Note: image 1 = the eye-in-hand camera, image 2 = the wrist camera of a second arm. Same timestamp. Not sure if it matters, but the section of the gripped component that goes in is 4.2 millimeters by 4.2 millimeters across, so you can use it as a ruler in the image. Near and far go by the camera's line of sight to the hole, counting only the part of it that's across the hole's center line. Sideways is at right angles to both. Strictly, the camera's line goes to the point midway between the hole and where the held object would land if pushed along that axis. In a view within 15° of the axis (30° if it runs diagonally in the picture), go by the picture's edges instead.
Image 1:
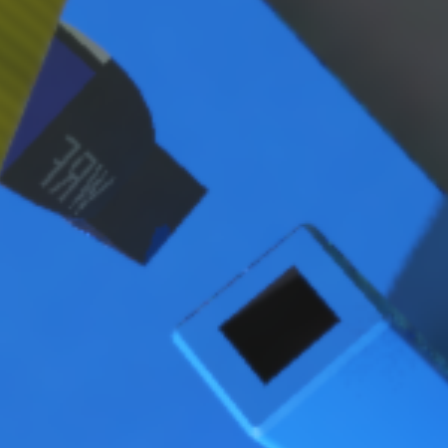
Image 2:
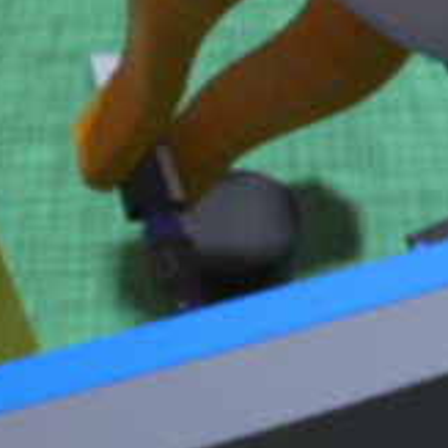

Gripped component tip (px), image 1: [145, 211]
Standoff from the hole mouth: 16.1 mm
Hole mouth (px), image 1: [279, 323]
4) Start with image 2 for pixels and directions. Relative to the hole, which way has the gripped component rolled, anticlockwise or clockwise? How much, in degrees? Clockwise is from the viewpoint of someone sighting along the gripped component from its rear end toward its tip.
Anticlockwise, 16 degrees
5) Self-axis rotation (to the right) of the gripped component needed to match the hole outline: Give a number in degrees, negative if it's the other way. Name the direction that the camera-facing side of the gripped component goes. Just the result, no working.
-16
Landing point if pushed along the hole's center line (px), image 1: [276, 321]
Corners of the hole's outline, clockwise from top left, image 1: [217, 327], [293, 264], [341, 320], [265, 386]
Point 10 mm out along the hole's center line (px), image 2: [203, 348]
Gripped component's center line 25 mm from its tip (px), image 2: [152, 201]
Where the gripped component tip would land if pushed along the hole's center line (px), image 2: [220, 404]
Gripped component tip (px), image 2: [190, 316]
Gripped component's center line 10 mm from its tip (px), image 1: [42, 123]
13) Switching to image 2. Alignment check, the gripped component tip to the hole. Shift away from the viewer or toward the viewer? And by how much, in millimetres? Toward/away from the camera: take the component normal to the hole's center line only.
Away, 0.1 mm
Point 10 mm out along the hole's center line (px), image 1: [203, 259]
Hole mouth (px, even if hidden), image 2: [221, 404]
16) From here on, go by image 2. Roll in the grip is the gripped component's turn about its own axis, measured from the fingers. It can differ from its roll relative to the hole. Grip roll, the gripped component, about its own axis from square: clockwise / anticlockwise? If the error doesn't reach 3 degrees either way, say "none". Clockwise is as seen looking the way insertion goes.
Clockwise
